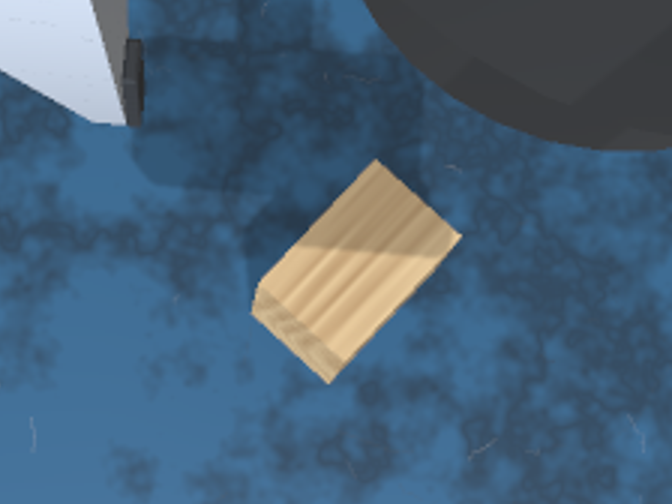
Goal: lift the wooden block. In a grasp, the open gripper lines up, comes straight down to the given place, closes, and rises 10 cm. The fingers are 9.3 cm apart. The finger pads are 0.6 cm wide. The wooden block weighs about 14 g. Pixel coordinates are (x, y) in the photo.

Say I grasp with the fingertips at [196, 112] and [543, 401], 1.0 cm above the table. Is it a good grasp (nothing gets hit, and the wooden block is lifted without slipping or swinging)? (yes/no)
yes
